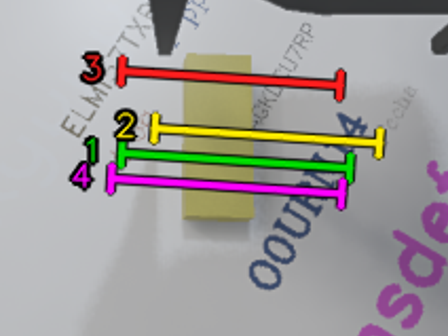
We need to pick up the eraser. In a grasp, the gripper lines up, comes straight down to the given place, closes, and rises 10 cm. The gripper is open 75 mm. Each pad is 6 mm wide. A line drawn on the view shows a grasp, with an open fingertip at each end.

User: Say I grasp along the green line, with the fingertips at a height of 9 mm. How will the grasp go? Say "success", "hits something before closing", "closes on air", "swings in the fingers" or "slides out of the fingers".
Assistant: success
